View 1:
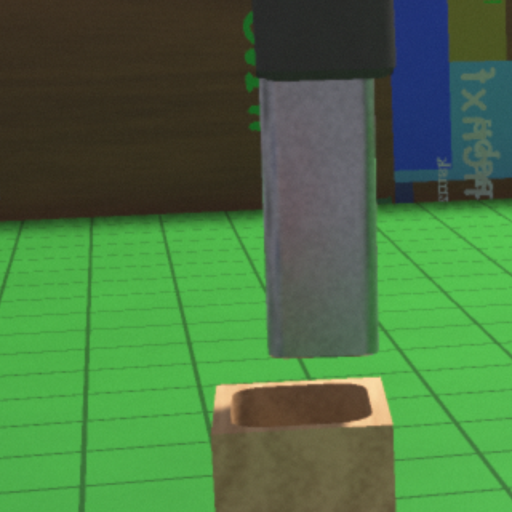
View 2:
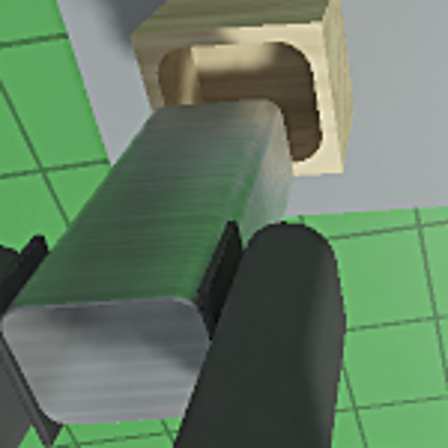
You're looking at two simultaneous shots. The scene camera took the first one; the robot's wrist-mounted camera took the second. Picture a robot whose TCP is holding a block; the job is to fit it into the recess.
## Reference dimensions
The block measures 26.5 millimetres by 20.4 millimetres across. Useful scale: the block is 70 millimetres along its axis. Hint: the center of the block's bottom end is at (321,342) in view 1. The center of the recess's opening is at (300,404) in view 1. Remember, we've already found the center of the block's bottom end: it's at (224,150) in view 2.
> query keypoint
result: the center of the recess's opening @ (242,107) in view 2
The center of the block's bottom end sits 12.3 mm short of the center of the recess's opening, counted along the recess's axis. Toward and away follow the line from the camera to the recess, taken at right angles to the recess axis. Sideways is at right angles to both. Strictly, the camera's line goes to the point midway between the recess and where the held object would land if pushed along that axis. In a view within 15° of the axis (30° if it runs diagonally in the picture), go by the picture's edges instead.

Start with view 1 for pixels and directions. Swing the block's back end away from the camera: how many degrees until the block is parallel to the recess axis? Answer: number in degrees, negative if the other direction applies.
0
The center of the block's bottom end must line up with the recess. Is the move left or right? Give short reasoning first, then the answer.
Tip at (321,342), recess at (300,404)
Gap along the axis ≈ 12.3 mm
Pushed straight in, it lands at (324,405)
Its miss has a component of 23.7 px right
Scale that way ≈ 5.28 px/mm
Offset = 23.7 / 5.28 = 4.5 mm
=> left
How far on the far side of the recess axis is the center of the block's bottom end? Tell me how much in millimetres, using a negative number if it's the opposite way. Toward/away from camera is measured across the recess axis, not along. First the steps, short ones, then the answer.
View 1: tip at (321,342), recess at (300,404)
View 2: tip at (224,150), recess at (242,107)
Let g be the gap along the axis, d the offset away from view 1's camera, and s the offset to the right in view 1
s ≈ 4.5 mm
In view 1 it looks 11.4 mm out along the axis: 0.97 g + 0.24 d = 11.4
In view 2 it looks 0.8 mm across the axis (right is positive): 0.81 d + 0.59 s = 0.8
Solving: g = 12.3 mm, d = -2.3 mm
=> -2.3
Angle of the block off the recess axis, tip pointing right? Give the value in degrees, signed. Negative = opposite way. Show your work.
Tip at (321,342)
30 mm back along its center line: (317,185)
If it were straight, that would be at (315,185)
The difference has a component of 2.9 px right
At about 5.43 px/mm, that's 2.9 / 5.43 = 0.5 mm
Its back end leans asin(0.5 / 30) = 1° that way, so its tip points left
=> -1
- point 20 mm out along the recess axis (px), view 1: (296,302)
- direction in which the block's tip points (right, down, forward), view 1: [-0.01, 0.98, 0.21]
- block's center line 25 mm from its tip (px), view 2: (196,207)
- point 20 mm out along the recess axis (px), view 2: (223,143)
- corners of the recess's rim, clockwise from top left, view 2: (149,49), (307,39), (326,160), (182,169)
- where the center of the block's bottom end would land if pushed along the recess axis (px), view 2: (235,128)
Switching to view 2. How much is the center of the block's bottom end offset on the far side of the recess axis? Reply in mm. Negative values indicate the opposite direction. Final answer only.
4.9
